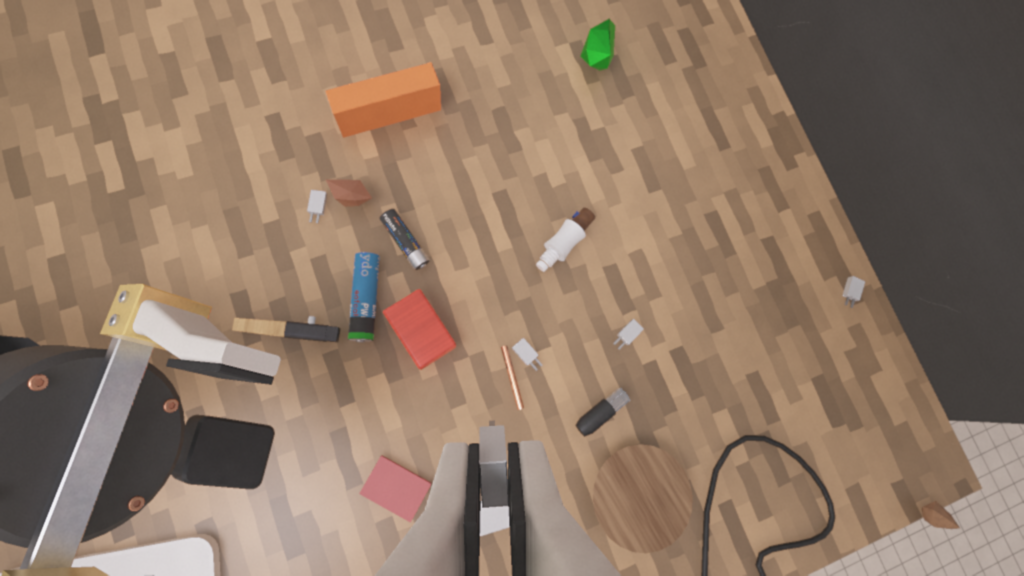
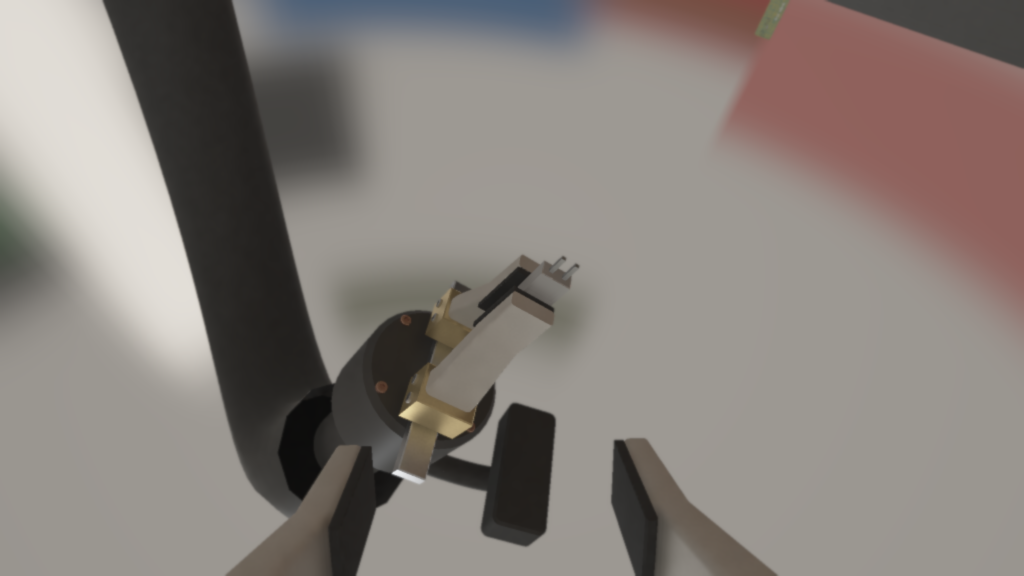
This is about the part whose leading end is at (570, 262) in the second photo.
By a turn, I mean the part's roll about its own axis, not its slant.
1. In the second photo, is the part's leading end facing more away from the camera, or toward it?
toward
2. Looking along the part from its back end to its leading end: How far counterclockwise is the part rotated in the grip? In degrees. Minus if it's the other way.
2
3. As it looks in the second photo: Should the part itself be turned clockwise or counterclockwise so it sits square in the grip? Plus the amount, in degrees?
counterclockwise, 2 degrees
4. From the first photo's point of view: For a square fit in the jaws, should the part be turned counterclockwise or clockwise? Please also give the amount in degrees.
clockwise, 2 degrees
